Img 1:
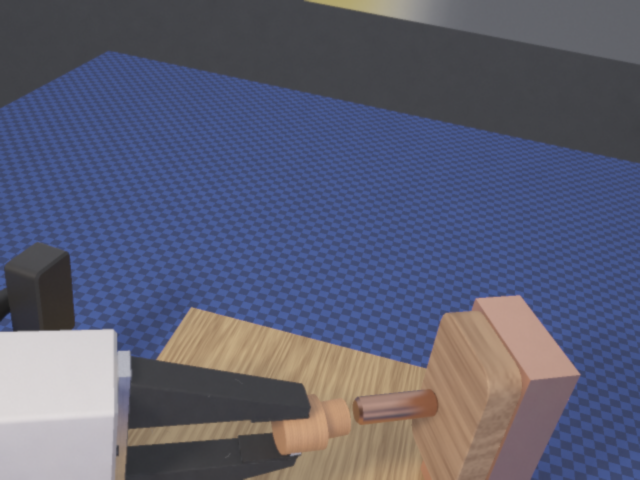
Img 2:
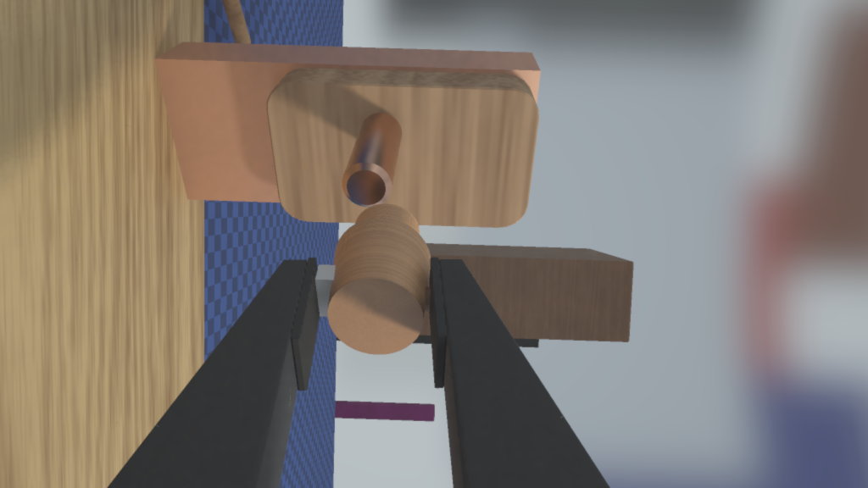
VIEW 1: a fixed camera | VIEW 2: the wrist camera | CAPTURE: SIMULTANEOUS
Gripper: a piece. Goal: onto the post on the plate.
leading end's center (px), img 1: (344, 416)
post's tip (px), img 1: (355, 411)
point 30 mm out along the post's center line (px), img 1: (306, 416)
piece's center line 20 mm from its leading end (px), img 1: (310, 422)
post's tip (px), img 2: (366, 187)
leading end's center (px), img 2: (387, 230)
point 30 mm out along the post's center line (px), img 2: (352, 236)
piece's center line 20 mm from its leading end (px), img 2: (381, 271)
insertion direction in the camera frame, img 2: [0.02, -0.54, 0.84]
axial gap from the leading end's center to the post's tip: 11.0 mm
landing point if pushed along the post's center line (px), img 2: (390, 212)
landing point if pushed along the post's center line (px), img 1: (362, 414)
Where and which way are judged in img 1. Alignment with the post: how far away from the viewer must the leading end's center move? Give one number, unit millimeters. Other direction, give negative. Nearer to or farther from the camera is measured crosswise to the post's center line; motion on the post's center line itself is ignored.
11.6
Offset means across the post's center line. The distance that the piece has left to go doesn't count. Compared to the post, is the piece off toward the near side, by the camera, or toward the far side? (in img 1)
Toward the near side, 11.6 mm.
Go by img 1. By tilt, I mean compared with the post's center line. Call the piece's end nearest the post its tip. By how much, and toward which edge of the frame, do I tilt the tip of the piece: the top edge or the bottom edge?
4° toward the bottom edge
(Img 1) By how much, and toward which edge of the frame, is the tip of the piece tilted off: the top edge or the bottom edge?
4° toward the top edge
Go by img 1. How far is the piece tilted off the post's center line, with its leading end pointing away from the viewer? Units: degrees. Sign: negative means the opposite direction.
4
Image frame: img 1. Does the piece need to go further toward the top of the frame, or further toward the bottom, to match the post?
Further toward the top
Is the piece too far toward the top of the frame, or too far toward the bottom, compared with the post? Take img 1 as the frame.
Too far toward the bottom
